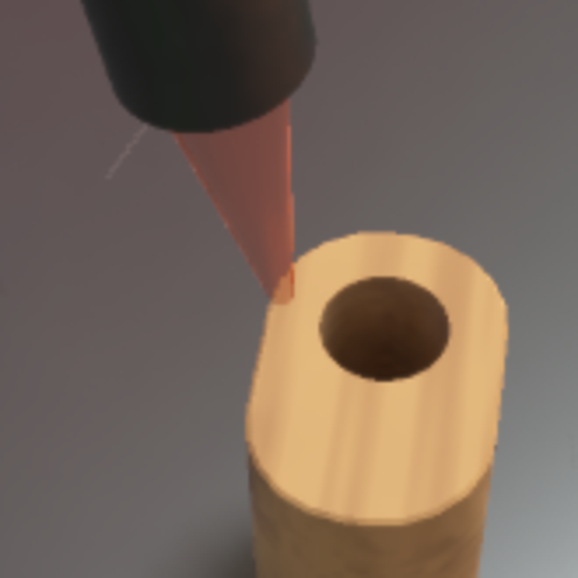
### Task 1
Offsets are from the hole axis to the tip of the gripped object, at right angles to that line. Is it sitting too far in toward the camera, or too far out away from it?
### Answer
Too far in toward the camera
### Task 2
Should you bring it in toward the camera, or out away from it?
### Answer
Out away from it
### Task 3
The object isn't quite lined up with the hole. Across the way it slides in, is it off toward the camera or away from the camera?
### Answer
toward
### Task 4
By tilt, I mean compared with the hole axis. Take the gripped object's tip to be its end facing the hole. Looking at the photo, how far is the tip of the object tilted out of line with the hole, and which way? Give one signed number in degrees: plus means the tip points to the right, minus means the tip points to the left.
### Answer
8°
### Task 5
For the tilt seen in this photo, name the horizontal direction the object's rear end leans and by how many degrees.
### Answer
Left, 8°
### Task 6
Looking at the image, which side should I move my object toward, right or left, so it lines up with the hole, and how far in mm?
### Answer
Right, 9 mm
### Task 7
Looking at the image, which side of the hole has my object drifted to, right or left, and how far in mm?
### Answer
Left, 9 mm
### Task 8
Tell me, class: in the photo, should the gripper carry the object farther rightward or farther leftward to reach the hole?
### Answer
It should carry it farther rightward.
